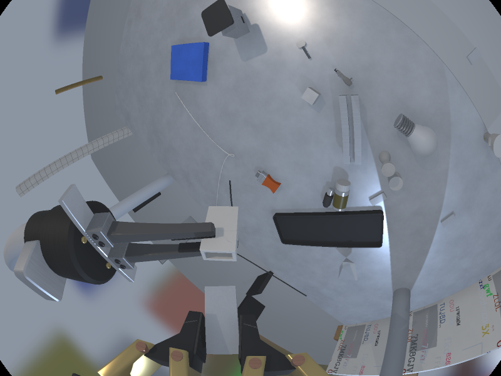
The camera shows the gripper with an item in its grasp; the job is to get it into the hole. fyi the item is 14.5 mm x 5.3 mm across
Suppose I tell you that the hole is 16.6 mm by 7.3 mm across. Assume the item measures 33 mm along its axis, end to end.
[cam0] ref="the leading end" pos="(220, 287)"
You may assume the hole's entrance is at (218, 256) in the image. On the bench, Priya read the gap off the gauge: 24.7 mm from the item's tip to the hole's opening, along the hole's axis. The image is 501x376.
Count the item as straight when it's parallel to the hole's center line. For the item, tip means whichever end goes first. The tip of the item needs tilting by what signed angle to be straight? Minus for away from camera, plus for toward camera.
-10°
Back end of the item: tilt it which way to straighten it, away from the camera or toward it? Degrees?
Toward the camera, 10°
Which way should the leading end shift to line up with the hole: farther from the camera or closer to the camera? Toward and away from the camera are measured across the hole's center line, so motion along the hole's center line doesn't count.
farther
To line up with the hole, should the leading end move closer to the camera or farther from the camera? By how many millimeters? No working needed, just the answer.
farther, 12.1 mm
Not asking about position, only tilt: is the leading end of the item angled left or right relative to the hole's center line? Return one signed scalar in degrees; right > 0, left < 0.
-7
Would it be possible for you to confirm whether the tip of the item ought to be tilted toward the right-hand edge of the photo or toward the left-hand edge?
It ought to be tilted toward the right-hand edge.
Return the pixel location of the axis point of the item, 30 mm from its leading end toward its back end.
(223, 347)
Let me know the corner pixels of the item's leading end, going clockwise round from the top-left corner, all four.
(204, 286), (235, 285), (236, 287), (206, 288)
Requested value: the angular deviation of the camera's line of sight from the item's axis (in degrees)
79°
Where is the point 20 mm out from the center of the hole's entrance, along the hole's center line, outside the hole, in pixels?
(215, 286)
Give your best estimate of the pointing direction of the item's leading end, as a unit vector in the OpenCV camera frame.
[-0.08, -0.75, 0.65]
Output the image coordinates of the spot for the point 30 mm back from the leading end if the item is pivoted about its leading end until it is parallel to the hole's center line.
(215, 348)
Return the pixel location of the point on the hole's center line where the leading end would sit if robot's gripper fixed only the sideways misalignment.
(214, 294)
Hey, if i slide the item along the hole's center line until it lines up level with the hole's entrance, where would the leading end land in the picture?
(224, 245)
